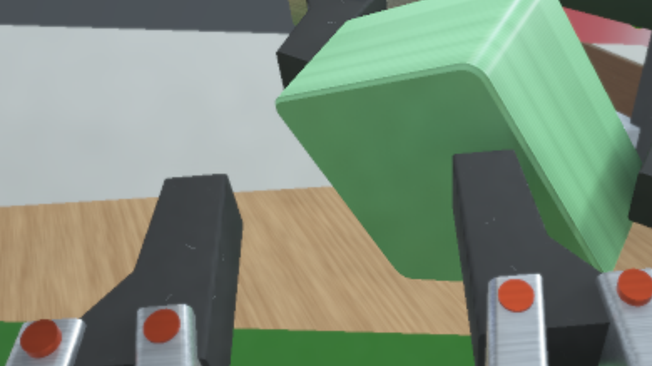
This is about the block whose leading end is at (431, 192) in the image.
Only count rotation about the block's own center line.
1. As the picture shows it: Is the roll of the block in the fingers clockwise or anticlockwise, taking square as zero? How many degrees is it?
31° anticlockwise

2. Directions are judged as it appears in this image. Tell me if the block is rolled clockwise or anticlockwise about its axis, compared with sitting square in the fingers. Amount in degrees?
31° anticlockwise

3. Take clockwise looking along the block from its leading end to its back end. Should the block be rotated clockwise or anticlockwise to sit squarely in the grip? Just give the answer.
Clockwise

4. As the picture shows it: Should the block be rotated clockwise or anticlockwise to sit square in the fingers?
Clockwise
